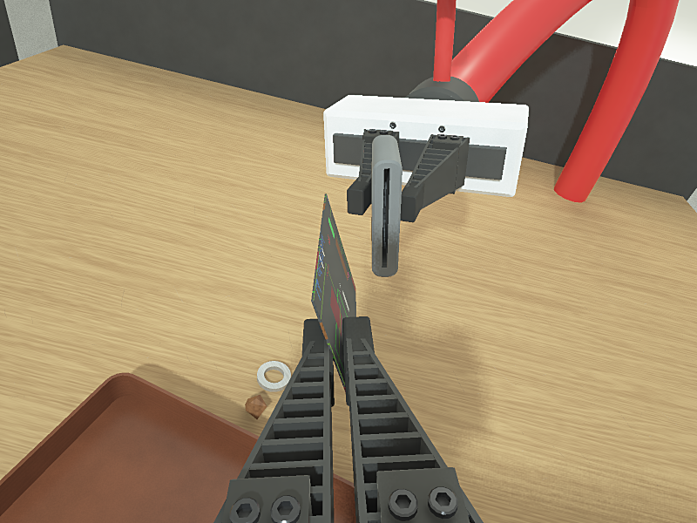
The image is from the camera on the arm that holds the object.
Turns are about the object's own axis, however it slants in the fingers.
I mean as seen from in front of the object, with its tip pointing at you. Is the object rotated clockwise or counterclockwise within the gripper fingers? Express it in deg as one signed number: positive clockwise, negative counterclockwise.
+13.8
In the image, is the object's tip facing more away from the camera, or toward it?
away
